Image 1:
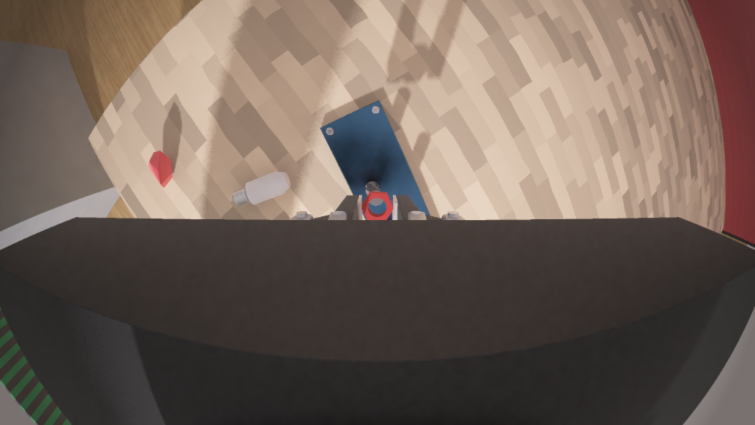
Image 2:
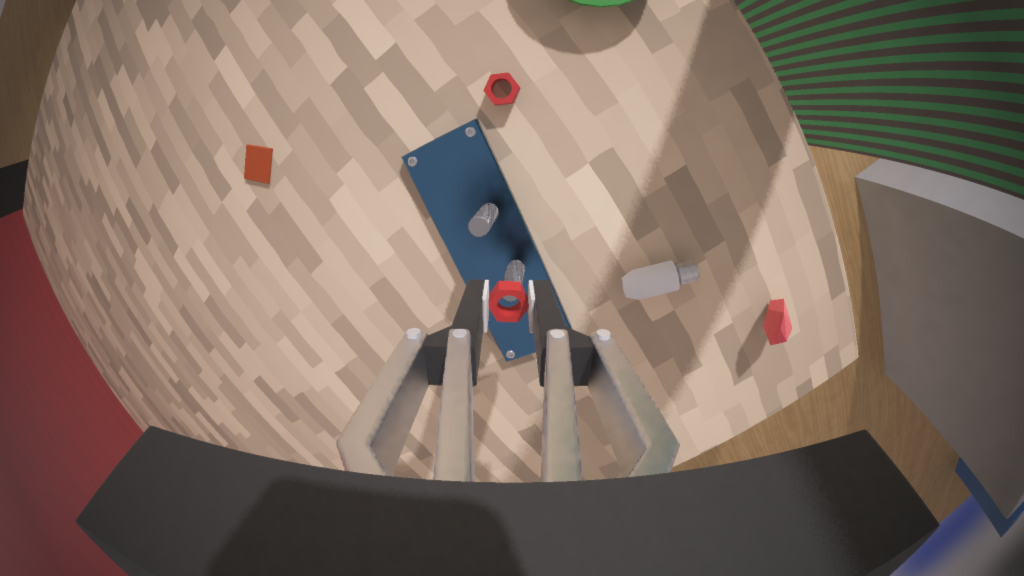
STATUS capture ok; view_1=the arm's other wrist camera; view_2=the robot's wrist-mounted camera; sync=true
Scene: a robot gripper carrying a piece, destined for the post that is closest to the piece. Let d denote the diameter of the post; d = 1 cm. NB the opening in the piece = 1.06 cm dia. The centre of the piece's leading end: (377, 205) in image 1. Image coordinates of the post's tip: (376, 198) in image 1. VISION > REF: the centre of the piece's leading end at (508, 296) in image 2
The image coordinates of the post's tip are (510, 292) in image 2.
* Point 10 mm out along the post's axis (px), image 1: (377, 201)
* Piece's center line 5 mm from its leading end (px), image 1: (377, 206)
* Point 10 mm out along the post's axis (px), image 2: (508, 301)
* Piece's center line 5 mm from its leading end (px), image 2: (508, 302)
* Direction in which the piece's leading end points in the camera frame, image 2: [-0.05, -0.47, 0.88]
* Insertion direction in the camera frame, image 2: [0.09, -0.39, 0.92]
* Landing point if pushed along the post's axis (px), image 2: (510, 288)
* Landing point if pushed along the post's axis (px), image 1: (376, 201)
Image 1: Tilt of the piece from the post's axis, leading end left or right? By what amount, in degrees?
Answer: Right, 8°
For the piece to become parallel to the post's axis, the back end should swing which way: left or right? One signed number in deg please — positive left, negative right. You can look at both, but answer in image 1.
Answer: -8
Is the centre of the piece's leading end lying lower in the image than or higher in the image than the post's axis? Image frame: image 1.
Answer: Lower
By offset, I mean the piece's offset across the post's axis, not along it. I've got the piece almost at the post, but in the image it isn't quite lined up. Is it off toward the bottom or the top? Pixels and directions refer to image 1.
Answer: bottom
